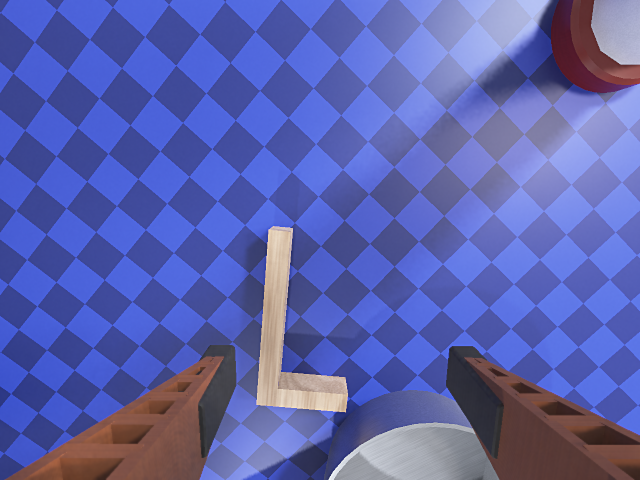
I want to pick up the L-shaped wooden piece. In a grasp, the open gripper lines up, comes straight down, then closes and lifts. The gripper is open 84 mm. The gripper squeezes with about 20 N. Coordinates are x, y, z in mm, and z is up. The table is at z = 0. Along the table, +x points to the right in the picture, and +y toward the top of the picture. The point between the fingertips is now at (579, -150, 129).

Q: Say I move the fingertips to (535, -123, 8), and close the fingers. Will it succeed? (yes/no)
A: yes

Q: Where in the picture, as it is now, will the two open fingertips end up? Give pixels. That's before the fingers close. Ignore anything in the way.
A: (220, 243) and (327, 244)

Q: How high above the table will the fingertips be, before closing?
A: 8 mm
